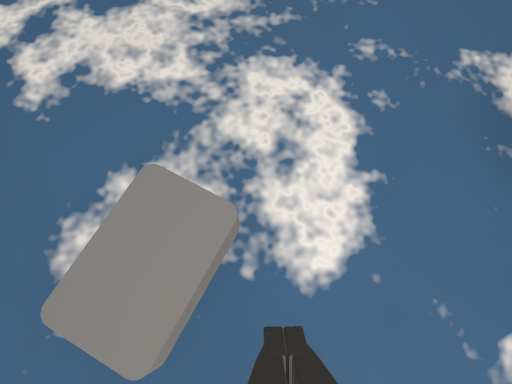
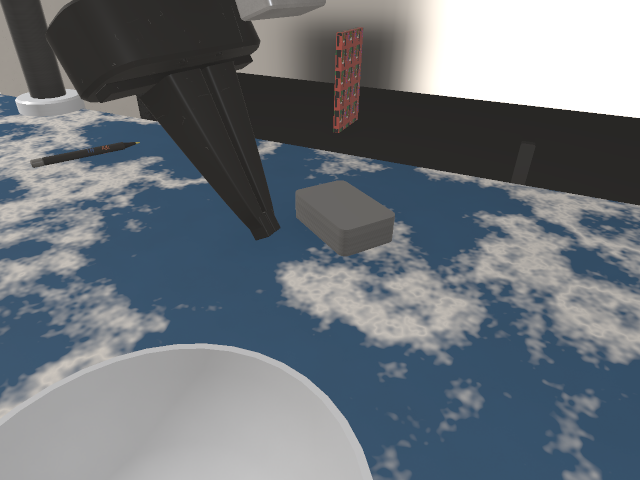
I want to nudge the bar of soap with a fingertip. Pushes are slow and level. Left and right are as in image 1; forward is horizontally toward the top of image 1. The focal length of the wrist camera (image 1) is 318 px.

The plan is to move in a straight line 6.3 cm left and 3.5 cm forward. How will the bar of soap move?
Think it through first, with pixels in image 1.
The push goes from (282, 342) to (143, 258).
In image 1, it goes mostly left.
The center of mass is at (152, 263).
The push's line passes through the center of mass.
Pushing left, through the center of mass, slides it with almost no turn.
Answer: It slides along with almost no turn.

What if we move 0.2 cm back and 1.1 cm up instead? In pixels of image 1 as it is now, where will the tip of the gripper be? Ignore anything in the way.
(285, 350)

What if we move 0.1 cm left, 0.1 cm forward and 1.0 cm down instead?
(279, 338)
